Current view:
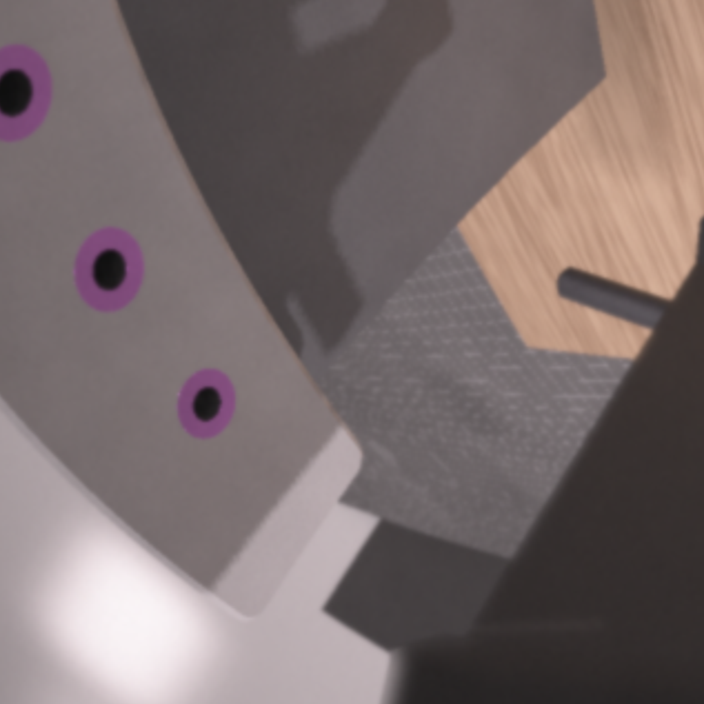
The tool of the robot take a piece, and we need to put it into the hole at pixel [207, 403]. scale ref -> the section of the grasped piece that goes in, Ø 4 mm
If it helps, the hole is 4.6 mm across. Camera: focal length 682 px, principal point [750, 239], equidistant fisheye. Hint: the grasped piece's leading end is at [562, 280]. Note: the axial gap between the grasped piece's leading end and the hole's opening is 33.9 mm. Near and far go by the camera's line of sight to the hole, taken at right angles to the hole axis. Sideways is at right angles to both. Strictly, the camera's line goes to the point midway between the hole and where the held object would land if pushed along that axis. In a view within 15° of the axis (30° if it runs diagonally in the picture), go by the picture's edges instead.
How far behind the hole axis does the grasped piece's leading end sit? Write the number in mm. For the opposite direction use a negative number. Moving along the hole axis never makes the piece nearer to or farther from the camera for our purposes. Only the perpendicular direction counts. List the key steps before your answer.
Tip at [562, 280], hole at [207, 403]
Gap along the axis ≈ 33.9 mm
Pushed straight in, it lands at [373, 236]
Its miss has a component of 106.0 px away from the viewer
Scale that way ≈ 5.63 px/mm
Offset = 106.0 / 5.63 = 18.8 mm
Answer: 18.8
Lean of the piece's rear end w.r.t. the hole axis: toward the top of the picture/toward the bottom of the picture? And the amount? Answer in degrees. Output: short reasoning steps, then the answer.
Tip at [562, 280]
10 mm back along its center line: [634, 305]
If it were straight, that would be at [636, 296]
The difference has a component of 8.8 px toward the bottom of the picture
At about 8.62 px/mm, that's 8.8 / 8.62 = 1.0 mm
Its rear end leans asin(1.0 / 10) = 6° that way, so its tip points toward the top of the picture
Answer: 6 degrees down
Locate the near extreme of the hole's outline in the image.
[192, 400]
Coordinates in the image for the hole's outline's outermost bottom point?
[202, 421]
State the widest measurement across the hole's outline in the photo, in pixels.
36
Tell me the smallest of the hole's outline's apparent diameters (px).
29
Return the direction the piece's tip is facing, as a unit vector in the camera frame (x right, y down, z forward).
[-0.93, -0.26, 0.27]
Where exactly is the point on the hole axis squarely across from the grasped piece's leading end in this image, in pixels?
[387, 513]
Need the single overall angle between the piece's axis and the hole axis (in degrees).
6
